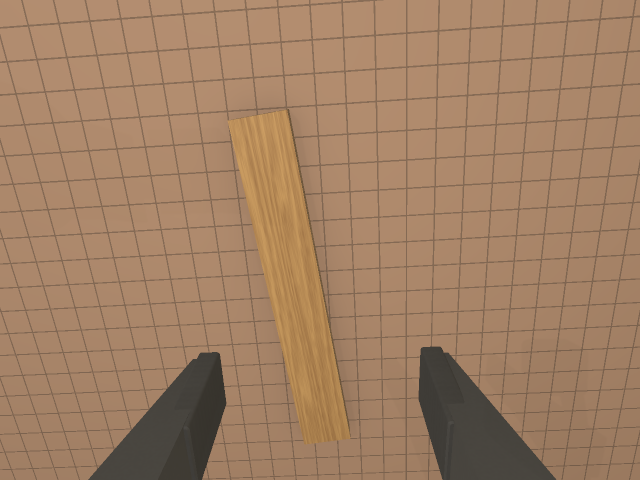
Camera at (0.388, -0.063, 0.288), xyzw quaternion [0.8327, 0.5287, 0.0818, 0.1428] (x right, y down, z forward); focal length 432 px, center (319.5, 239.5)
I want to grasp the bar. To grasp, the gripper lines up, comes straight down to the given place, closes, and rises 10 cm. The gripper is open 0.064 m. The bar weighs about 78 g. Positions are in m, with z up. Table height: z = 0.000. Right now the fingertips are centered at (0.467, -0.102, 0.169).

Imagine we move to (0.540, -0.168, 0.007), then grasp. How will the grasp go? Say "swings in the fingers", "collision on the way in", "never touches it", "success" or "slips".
collision on the way in

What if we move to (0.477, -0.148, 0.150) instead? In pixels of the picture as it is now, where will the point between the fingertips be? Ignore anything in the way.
(226, 408)

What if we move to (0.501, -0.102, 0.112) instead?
(353, 356)
